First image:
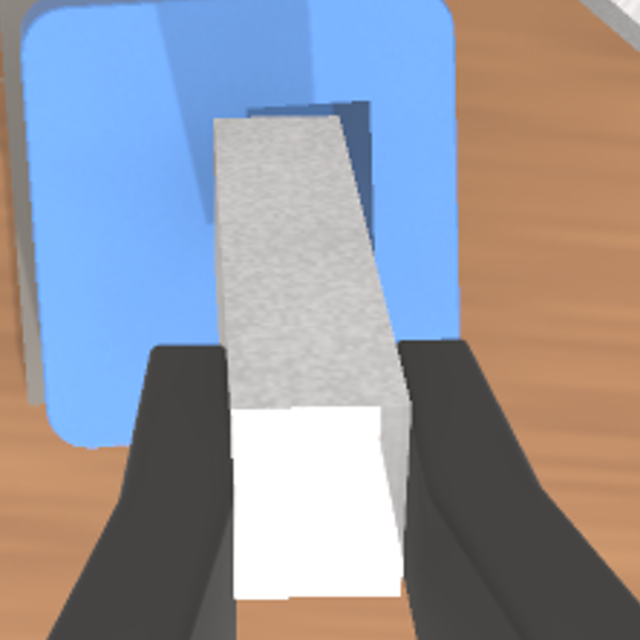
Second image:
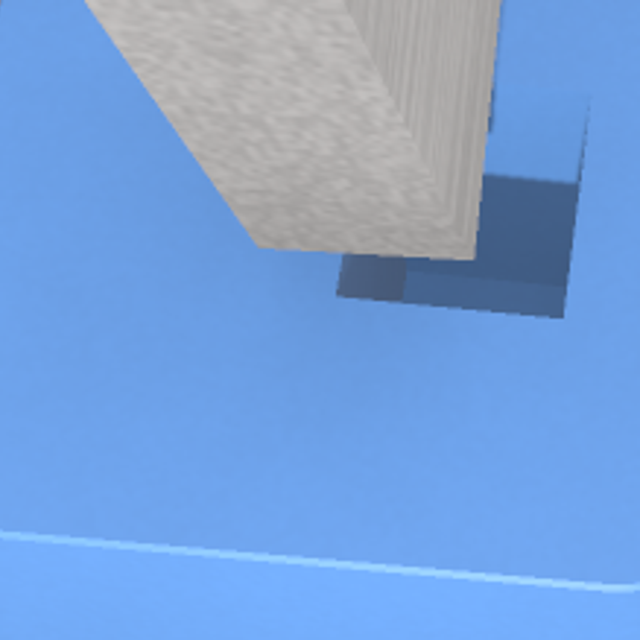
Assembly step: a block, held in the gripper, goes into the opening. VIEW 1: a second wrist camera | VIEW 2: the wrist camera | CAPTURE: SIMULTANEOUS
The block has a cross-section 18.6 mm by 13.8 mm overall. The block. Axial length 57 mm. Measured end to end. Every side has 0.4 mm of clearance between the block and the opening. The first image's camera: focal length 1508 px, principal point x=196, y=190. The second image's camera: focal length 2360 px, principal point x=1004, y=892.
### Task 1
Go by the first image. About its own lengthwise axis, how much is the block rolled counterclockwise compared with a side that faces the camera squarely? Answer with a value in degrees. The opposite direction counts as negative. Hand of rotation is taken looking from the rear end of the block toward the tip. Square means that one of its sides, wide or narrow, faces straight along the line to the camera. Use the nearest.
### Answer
-8
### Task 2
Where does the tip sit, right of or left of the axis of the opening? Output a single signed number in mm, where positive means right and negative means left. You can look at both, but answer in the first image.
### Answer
-5.2
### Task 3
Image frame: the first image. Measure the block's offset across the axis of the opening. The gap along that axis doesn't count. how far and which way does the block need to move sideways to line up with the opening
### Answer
5.2 mm right
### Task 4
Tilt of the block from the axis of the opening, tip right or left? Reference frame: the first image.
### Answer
Right
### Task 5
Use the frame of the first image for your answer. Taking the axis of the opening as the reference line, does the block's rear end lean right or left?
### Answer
Left
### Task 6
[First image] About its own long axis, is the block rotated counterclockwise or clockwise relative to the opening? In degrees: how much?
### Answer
Clockwise, 1°
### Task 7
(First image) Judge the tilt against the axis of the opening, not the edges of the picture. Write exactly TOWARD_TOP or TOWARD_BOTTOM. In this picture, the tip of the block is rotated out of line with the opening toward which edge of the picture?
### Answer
TOWARD_TOP
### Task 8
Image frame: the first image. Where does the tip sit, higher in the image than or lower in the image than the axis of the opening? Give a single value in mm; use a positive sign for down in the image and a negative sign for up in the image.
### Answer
-0.4
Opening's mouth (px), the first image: x=311, y=186
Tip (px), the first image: x=275, y=192
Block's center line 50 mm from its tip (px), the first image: x=311, y=455
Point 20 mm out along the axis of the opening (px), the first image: x=348, y=220
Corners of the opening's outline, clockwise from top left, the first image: x=246, y=108, x=370, y=100, x=374, y=261, x=253, y=271
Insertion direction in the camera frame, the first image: [-0.12, -0.18, 0.98]
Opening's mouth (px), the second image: x=467, y=191
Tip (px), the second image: x=381, y=119
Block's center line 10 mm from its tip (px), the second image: x=338, y=38
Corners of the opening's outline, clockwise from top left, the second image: x=375, y=69, x=591, y=92, x=563, y=319, x=335, y=296
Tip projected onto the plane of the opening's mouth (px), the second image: x=390, y=175
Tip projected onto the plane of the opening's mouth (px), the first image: x=267, y=184
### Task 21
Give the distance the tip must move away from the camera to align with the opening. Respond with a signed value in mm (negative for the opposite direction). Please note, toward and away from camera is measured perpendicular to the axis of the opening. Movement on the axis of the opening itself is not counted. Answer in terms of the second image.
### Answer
-1.8
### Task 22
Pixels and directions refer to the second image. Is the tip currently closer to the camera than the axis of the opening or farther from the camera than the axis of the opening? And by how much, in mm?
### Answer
Farther, 1.8 mm
